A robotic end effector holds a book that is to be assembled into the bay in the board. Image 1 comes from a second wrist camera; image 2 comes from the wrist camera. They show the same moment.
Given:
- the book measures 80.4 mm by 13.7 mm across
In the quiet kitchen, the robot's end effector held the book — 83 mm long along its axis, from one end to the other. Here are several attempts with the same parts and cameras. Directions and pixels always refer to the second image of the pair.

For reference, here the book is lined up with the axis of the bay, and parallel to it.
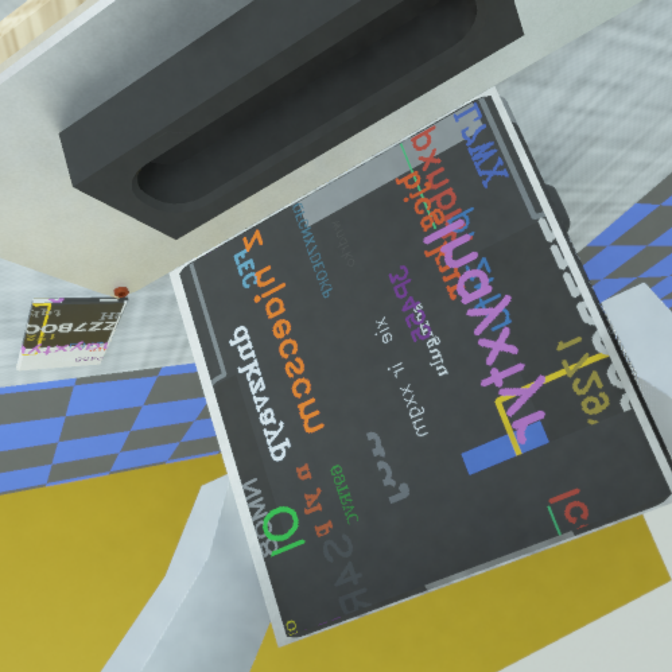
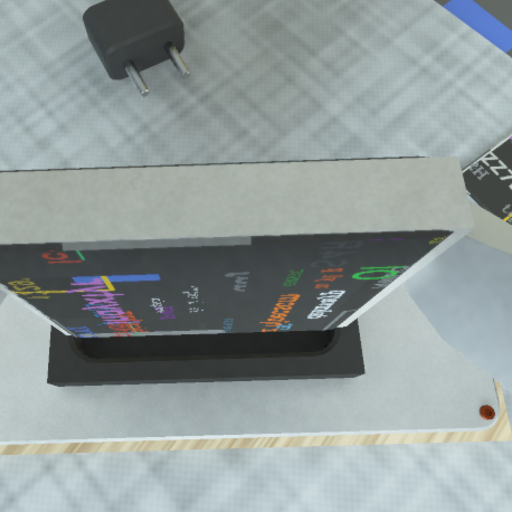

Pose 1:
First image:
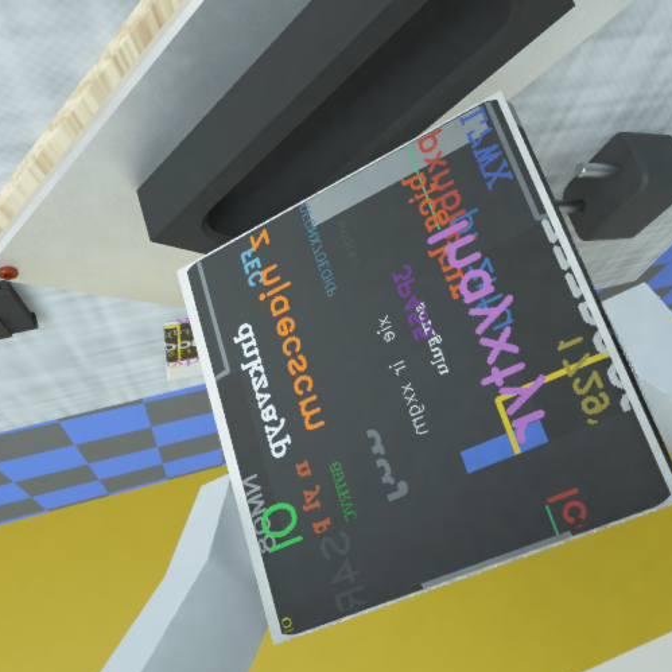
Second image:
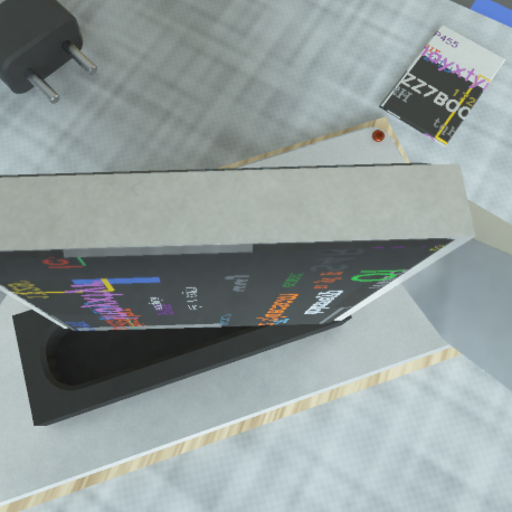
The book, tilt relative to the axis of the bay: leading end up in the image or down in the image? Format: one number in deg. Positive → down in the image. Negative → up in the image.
-1.3

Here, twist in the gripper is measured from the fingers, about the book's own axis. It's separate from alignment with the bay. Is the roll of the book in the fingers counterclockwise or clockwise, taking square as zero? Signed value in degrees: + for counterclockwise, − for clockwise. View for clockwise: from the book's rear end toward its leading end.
0.0

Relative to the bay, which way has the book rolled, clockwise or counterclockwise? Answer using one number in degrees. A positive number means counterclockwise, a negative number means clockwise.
-16.4

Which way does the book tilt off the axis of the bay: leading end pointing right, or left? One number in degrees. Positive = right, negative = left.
-0.5

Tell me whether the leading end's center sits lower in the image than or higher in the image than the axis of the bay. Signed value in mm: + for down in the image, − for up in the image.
-1.4

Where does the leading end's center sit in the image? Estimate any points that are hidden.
(200, 303)

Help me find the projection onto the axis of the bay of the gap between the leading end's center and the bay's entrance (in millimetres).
12.8
